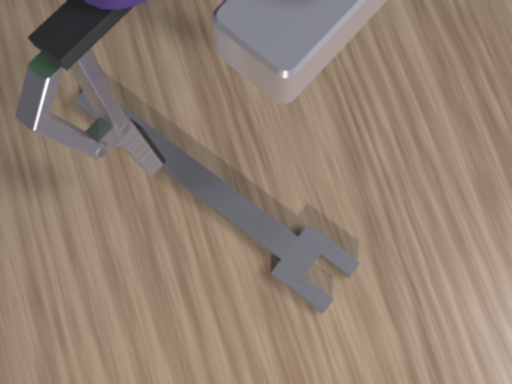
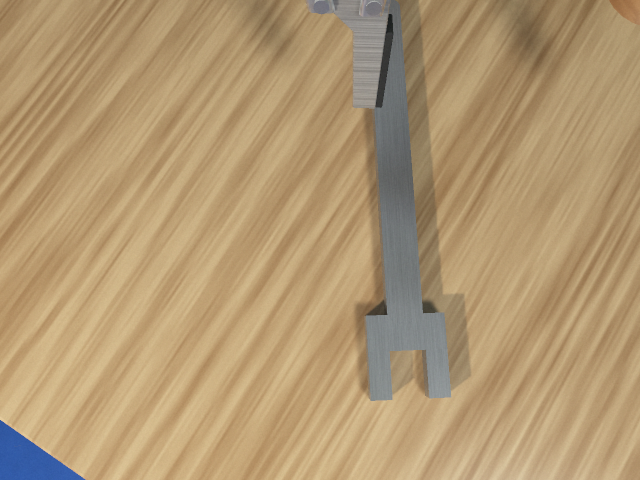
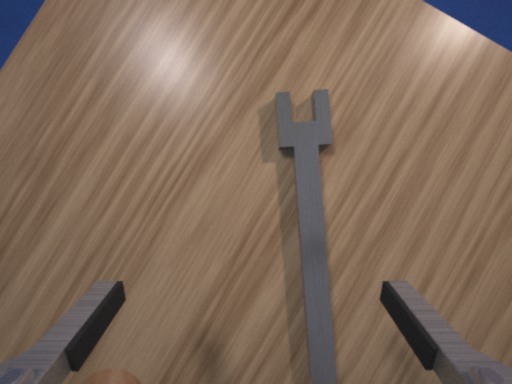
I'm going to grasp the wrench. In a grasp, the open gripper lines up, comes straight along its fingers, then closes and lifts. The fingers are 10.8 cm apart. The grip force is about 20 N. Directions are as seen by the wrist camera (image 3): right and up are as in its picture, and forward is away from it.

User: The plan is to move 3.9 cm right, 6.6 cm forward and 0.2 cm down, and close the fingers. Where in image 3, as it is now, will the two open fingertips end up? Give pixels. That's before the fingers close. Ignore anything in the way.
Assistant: (231, 256) and (390, 256)

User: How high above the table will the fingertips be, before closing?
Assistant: 0.6 cm

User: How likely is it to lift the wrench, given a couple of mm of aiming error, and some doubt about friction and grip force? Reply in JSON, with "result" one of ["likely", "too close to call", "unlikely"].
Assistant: {"result": "likely"}

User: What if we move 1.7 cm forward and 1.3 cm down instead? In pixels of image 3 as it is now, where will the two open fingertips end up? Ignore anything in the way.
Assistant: (142, 303) and (363, 303)

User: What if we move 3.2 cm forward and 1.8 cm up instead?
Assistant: (154, 234) and (352, 235)

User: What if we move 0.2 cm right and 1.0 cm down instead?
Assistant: (129, 313) and (385, 313)

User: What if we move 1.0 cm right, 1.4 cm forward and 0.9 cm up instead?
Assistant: (161, 259) and (387, 259)
